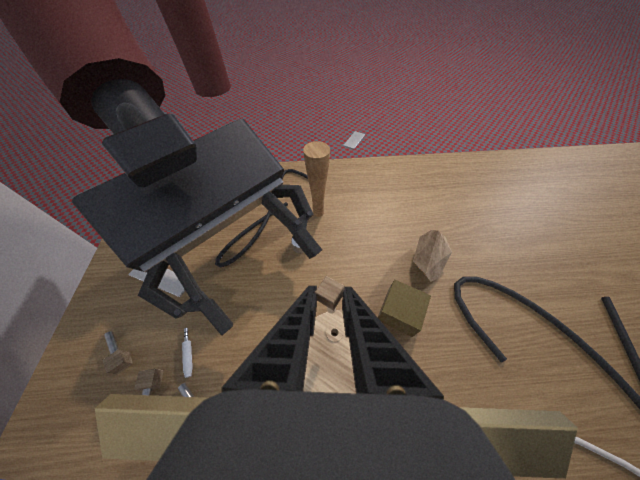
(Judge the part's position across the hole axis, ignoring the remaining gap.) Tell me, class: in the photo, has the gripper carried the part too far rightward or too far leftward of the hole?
It has carried it too far leftward.
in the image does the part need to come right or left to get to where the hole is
right
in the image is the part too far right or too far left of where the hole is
too far left
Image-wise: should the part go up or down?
Down
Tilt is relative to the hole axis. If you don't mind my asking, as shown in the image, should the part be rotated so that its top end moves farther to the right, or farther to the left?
Its top end should move 3° farther to the right.
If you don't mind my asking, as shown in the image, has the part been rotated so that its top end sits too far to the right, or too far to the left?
Its top end sits 3° too far to the left.
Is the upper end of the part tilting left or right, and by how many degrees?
Left, 3 degrees
